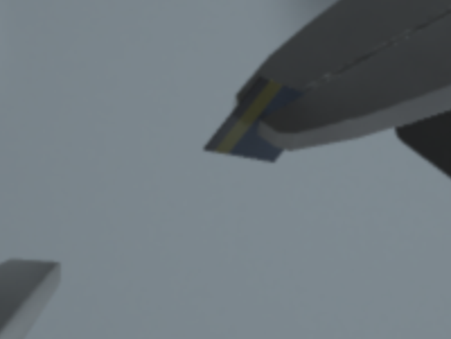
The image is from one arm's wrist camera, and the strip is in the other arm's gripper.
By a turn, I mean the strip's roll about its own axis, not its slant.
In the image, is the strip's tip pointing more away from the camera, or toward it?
toward
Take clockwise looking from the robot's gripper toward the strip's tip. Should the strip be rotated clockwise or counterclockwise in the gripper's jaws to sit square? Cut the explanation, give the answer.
clockwise
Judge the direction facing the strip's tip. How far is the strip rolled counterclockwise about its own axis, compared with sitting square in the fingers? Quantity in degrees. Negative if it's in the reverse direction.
-9
